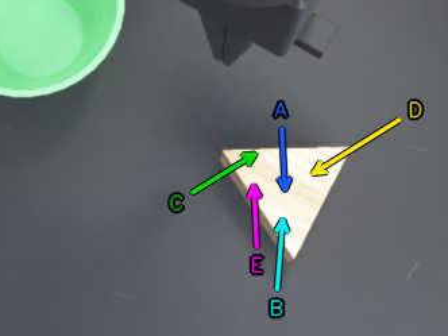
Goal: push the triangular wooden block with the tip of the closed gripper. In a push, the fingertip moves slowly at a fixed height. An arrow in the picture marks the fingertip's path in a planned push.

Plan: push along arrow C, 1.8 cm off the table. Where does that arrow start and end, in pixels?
From (192, 192) to (254, 154)

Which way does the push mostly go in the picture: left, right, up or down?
right

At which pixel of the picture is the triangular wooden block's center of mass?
(285, 188)

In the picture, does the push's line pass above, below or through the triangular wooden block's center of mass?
Above it

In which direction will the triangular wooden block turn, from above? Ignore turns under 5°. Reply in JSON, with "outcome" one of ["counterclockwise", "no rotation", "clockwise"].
{"outcome": "clockwise"}
